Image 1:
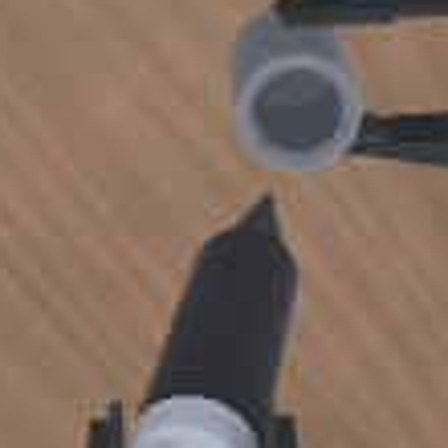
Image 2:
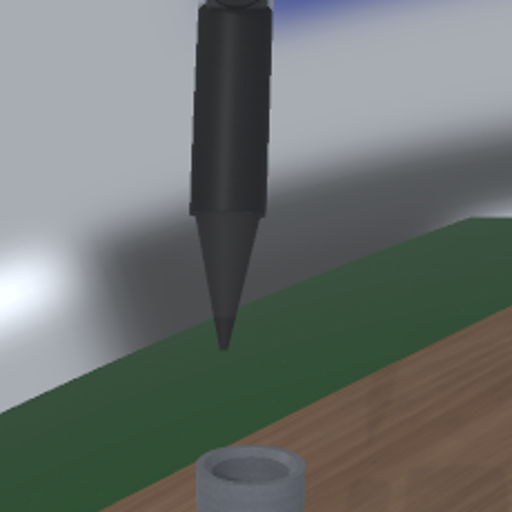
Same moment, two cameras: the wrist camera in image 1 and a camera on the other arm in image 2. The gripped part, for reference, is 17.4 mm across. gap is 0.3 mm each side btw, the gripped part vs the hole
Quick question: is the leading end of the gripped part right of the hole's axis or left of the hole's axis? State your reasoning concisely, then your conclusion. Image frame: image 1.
Leading end at (268, 198), hole at (298, 115)
Gap along the axis ≈ 24.8 mm
Pushed straight in, it lands at (260, 143)
Its miss has a component of 41.7 px left
Scale that way ≈ 5.02 px/mm
Offset = 41.7 / 5.02 = 8.3 mm
So: left

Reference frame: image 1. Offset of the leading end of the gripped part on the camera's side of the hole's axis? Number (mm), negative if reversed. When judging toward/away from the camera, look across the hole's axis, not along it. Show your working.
Image 1: leading end at (268, 198), hole at (298, 115)
Image 2: leading end at (223, 350), hole at (250, 463)
Let g be the gap along the axis, d the offset away from image 1's camera, and s the offset to the right in image 1
s ≈ -8.3 mm
In image 1 it looks 13.9 mm out along the axis: 0.39 g + 0.92 d + 0.04 s = 13.9
In image 2 it looks 25.8 mm out along the axis: 0.93 g - 0.06 d - 0.37 s = 25.8
Solving: g = 24.8 mm, d = 5.0 mm
So: -5.0

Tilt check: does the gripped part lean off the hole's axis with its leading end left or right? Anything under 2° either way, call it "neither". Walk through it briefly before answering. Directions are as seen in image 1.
Leading end at (268, 198)
50 mm back along its center line: (228, 332)
If it were straight, that would be at (287, 342)
The difference has a component of 55.6 px left
At about 6.56 px/mm, that's 55.6 / 6.56 = 8.5 mm
Its back end leans asin(8.5 / 50) = 10° that way, so its leading end points right
So: right
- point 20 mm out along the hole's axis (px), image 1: (306, 156)
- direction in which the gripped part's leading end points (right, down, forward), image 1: [0.15, -0.47, 0.87]
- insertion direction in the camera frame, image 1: [-0.03, -0.50, 0.86]
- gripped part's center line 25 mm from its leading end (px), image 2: (226, 241)
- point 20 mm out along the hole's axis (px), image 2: (250, 379)
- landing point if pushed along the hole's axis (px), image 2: (224, 452)

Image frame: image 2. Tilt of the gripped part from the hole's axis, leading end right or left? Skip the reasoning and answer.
left

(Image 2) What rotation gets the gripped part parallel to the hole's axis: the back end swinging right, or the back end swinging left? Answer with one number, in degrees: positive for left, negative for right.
2
